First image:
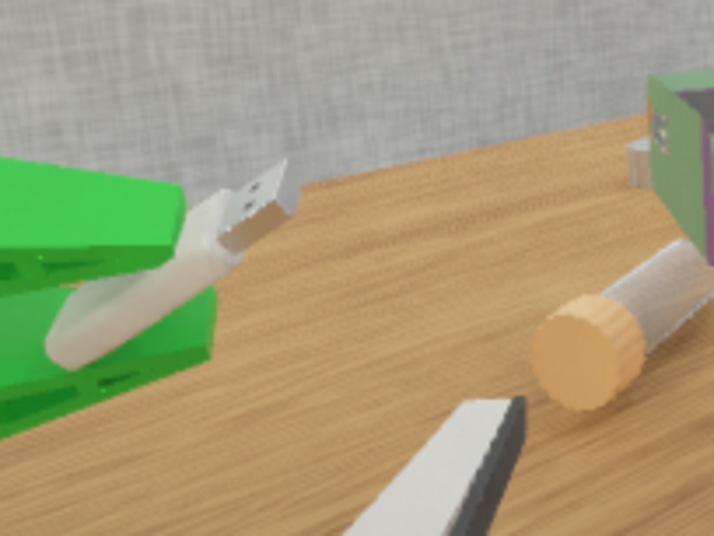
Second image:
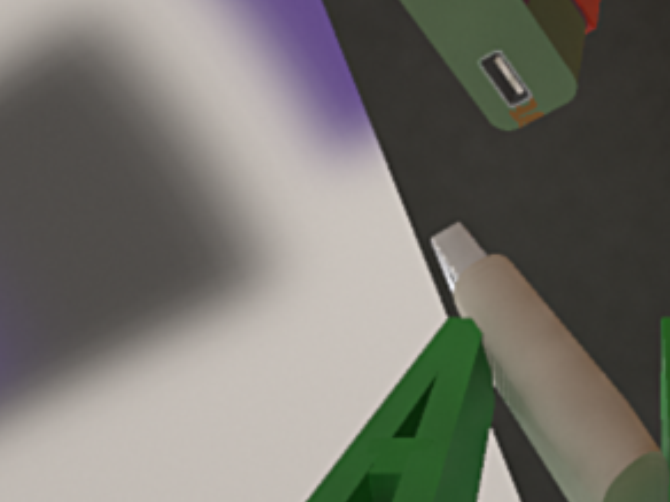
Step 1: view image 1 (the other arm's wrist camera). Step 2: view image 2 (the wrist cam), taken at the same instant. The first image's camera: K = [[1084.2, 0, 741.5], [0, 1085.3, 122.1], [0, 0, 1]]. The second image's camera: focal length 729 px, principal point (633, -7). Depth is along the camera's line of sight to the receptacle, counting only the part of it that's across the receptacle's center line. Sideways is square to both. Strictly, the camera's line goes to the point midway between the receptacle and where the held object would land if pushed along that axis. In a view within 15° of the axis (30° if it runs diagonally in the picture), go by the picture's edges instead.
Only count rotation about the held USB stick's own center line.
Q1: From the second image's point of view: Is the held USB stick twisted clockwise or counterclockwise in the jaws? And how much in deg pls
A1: counterclockwise, 14 degrees
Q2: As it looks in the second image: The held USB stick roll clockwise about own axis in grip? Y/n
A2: no
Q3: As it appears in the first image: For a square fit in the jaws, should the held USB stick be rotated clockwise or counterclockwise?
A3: counterclockwise
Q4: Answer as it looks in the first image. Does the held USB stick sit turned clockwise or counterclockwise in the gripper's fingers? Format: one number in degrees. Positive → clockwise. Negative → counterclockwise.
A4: 14
